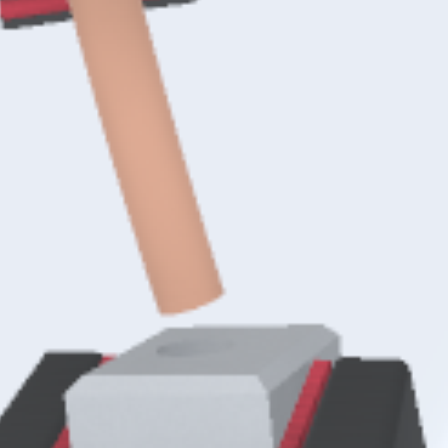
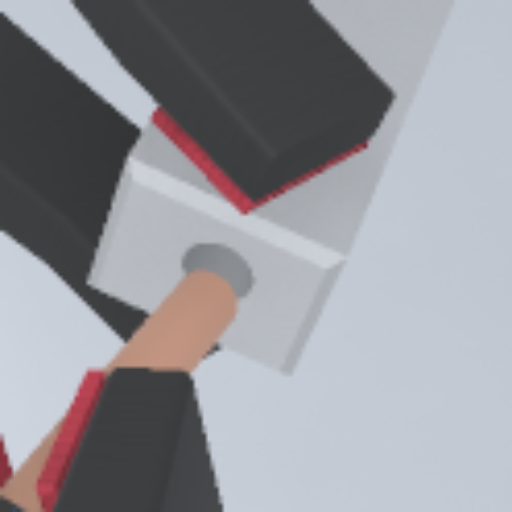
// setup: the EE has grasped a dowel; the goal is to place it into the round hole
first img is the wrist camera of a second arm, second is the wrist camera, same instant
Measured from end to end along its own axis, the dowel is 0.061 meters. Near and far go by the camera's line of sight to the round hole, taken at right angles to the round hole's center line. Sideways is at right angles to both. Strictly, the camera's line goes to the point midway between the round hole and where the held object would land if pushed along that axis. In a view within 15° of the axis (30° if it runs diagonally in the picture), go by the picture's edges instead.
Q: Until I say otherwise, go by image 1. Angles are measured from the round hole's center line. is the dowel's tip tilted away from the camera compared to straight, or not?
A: yes
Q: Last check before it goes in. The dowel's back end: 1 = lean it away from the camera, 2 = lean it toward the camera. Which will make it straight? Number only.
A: 1
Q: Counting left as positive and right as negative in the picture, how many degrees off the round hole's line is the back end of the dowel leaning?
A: 12.6°
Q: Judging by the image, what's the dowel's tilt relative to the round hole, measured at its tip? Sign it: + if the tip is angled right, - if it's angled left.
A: 12.6°
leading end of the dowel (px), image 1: [191, 301]
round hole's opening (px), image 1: [195, 347]
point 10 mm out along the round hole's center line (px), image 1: [187, 255]
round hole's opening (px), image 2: [217, 272]
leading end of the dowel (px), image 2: [207, 300]
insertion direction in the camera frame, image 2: [0.11, -0.61, 0.78]
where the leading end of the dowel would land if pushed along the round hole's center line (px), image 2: [220, 272]
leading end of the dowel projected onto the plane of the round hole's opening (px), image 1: [195, 346]
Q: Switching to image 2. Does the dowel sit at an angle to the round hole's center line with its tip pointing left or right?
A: right
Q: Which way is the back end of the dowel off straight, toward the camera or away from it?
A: Toward the camera, by 10.1°.
